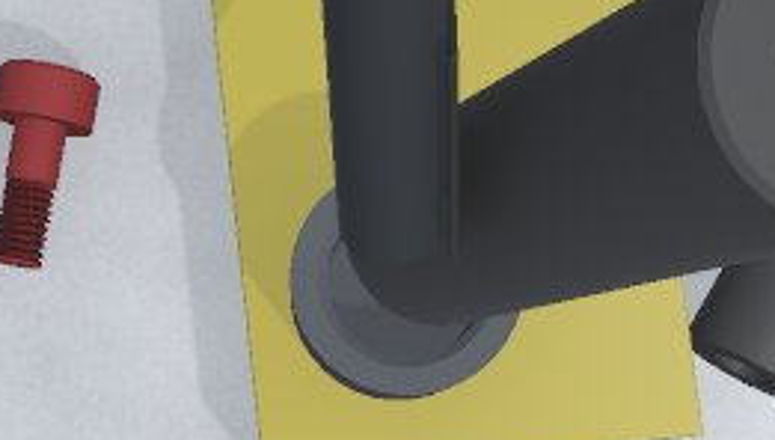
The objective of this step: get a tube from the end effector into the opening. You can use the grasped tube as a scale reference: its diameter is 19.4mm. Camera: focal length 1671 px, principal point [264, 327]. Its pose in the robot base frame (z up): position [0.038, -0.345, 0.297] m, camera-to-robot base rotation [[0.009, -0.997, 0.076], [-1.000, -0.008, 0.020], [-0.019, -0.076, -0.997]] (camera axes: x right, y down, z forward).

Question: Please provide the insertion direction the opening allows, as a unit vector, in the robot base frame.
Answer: [0.00, 0.00, -1.00]
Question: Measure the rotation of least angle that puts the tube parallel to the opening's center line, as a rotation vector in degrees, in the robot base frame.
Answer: [-15, 0, 0]
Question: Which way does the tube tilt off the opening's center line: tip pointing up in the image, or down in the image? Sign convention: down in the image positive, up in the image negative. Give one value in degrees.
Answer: 0
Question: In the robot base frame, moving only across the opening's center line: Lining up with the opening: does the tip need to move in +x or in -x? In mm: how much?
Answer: 0 mm
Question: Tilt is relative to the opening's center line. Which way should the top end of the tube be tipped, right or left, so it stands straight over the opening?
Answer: It should be tipped left.
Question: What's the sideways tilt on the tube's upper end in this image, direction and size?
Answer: Right, 15°
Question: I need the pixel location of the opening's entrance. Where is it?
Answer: [407, 277]
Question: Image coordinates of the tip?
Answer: [438, 228]
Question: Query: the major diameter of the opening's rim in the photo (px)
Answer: 161
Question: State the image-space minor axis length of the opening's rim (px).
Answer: 159
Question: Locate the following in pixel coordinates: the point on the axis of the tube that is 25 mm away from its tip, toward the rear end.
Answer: [537, 189]
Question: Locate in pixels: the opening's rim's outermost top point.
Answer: [406, 197]
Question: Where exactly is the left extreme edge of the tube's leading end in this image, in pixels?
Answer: [344, 225]
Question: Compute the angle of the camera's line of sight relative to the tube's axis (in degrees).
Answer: 21
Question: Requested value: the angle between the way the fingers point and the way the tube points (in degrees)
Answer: 41
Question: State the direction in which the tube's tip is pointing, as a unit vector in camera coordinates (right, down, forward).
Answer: [-0.24, 0.08, 0.97]
